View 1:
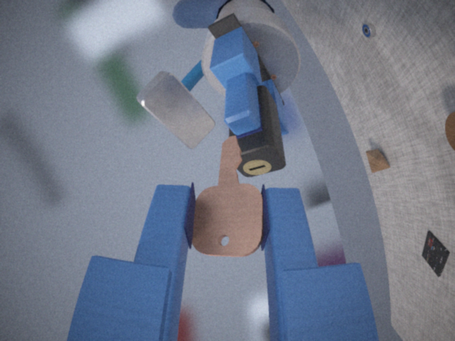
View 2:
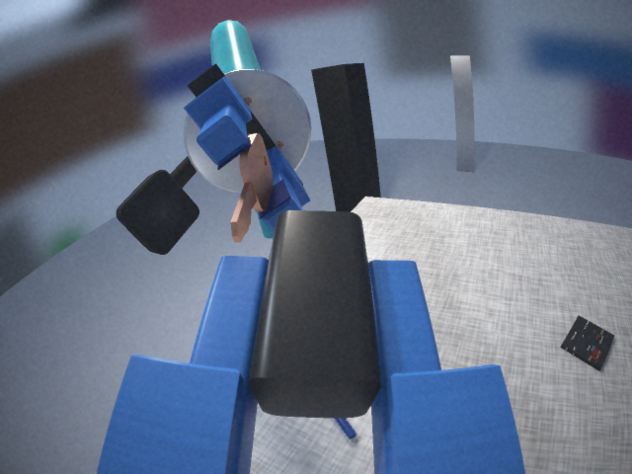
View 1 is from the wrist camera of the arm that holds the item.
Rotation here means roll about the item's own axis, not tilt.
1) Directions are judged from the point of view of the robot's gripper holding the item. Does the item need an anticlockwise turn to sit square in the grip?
no
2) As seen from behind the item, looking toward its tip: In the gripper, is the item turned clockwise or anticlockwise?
anticlockwise
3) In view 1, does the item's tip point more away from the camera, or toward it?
away
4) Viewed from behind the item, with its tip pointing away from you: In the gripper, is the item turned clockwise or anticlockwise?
anticlockwise
